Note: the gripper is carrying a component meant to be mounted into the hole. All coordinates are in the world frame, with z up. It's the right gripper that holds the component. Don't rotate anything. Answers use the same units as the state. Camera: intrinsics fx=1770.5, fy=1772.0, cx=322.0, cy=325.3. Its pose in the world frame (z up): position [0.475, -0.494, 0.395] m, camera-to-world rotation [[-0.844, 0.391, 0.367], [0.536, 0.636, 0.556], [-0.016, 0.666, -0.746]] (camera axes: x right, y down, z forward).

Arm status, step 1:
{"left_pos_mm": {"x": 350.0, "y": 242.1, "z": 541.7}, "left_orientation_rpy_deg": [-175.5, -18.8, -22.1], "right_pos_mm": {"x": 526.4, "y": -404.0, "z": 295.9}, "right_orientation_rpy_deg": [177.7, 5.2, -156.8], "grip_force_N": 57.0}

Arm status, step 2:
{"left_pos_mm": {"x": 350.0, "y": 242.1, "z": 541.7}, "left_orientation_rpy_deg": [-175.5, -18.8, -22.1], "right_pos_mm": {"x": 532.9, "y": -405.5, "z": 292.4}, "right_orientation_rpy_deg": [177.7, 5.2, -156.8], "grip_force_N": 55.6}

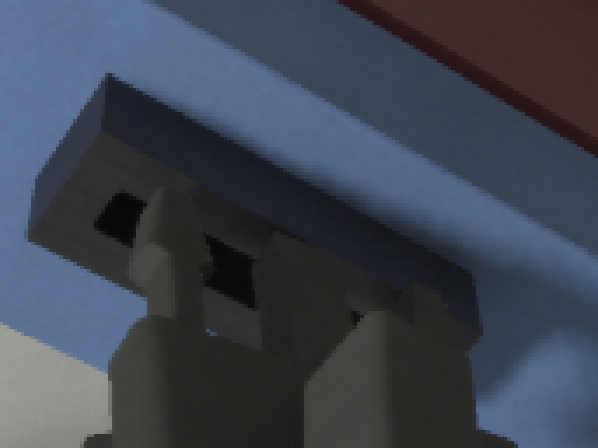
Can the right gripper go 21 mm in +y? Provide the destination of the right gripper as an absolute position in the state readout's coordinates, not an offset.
{"x": 532.9, "y": -384.5, "z": 292.4}
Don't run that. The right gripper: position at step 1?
{"x": 526.4, "y": -404.0, "z": 295.9}
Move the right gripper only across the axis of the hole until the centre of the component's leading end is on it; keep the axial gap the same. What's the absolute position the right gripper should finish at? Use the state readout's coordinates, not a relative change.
{"x": 538.2, "y": -403.3, "z": 292.9}
